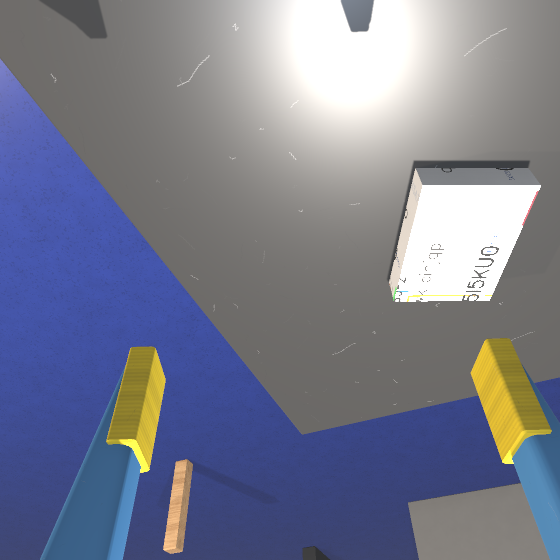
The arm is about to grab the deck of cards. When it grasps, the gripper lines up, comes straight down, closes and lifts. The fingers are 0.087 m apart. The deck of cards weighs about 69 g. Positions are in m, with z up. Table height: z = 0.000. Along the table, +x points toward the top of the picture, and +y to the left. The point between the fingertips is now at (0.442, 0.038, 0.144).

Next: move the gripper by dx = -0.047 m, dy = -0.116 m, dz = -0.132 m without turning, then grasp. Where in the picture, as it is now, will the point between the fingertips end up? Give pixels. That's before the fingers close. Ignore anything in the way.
(510, 211)

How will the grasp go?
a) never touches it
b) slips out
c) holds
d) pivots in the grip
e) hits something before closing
e

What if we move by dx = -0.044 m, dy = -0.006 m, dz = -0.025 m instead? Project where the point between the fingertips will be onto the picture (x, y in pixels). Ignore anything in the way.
(322, 375)

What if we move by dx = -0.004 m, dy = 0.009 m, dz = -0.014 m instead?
(284, 329)
